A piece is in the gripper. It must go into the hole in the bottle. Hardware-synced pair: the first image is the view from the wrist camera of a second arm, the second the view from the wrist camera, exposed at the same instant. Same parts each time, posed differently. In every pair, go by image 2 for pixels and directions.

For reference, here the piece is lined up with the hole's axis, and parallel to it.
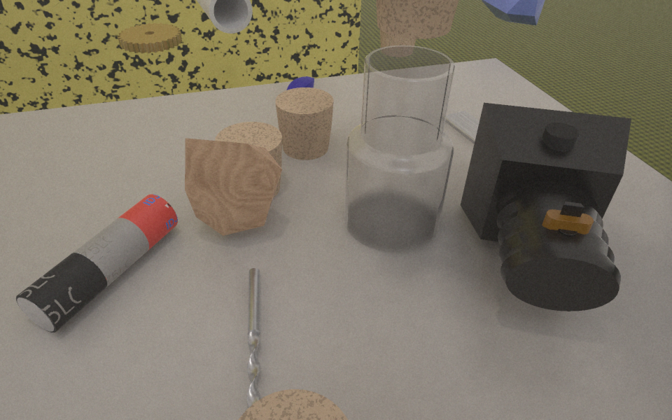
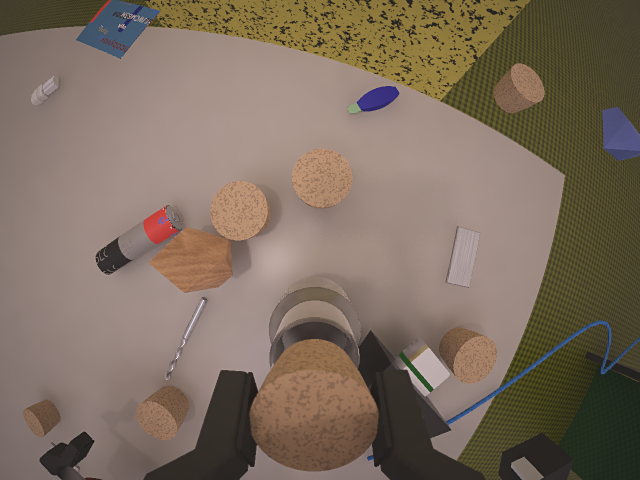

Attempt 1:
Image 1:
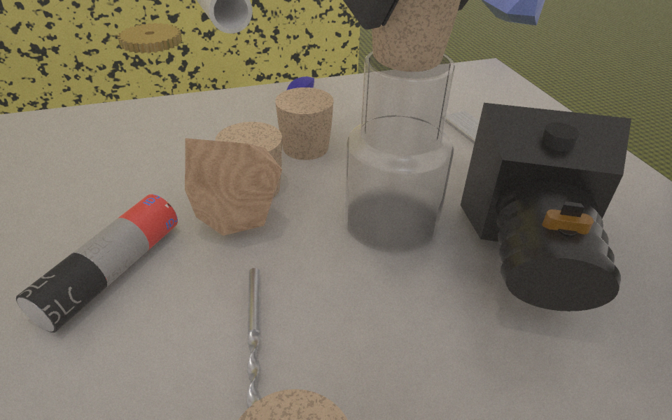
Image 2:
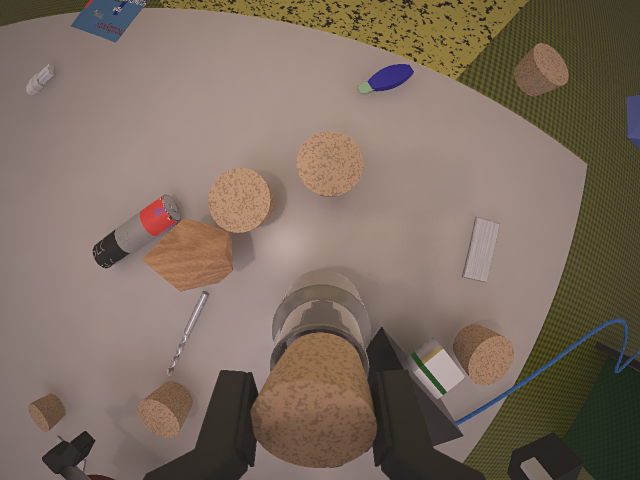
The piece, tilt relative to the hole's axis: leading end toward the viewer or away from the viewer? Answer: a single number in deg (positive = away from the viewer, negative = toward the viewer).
-6
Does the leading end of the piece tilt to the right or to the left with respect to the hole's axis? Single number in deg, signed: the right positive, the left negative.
+3
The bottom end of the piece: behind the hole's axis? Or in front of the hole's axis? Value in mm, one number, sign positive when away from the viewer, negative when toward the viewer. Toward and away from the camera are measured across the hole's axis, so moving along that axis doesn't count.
-2.2
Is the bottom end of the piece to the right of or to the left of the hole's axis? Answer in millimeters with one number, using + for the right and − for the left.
+0.7
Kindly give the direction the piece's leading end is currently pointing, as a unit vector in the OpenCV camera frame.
[0.10, -0.17, 0.98]
